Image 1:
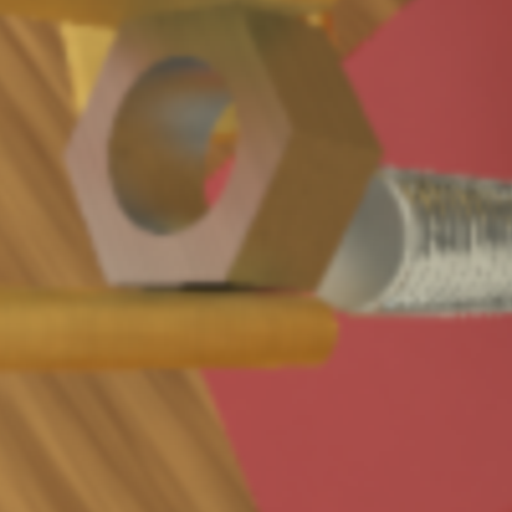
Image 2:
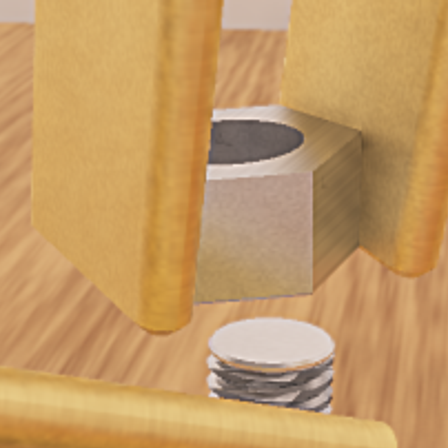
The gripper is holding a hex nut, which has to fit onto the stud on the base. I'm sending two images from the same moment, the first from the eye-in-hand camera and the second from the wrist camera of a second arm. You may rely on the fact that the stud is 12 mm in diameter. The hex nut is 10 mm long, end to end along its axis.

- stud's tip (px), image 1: (350, 238)
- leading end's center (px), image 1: (265, 164)
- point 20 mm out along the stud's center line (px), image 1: (171, 228)
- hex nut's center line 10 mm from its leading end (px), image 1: (171, 145)
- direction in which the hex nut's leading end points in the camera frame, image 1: [0.73, 0.14, 0.67]
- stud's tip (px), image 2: (271, 339)
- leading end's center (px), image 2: (232, 259)
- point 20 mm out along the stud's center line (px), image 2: (278, 118)
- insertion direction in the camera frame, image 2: [0.01, 0.87, 0.50]
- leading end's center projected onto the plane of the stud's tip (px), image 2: (230, 355)
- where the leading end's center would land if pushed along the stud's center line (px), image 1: (340, 172)
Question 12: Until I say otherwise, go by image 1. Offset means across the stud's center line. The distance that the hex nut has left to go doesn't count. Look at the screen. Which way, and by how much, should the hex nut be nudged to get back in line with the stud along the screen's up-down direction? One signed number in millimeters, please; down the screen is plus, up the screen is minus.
+5.1 mm
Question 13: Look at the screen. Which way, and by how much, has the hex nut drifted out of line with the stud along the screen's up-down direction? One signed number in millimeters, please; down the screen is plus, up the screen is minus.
-5.1 mm
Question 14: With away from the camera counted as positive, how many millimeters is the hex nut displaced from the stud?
1.6 mm
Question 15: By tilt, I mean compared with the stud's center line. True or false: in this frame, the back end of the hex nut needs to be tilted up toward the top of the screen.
False
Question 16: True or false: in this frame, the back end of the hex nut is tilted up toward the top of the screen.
True
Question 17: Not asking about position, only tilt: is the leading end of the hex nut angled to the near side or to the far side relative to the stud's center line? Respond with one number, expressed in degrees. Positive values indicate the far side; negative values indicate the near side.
-0.5
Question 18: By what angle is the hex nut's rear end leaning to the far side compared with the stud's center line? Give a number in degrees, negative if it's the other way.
+0.5
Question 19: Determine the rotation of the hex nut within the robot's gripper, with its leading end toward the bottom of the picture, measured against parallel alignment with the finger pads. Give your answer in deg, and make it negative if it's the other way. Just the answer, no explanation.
+3.7
